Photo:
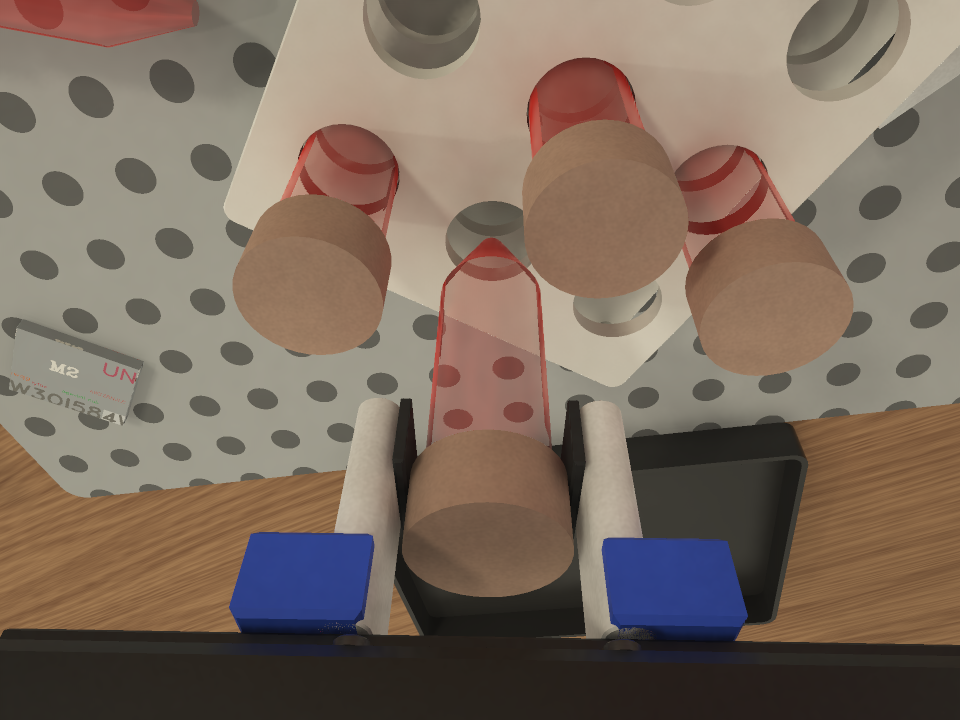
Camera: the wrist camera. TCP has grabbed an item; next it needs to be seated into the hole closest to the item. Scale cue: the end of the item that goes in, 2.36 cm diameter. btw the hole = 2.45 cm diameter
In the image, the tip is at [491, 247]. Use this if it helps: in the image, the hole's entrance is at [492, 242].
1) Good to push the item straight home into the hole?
Yes. It's lined up and straight, so guide it straight in.

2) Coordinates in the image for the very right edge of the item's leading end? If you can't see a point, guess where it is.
[502, 247]

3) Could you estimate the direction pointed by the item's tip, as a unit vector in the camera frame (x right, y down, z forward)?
[0.02, -0.68, 0.73]

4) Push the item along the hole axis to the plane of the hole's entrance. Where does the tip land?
[491, 243]
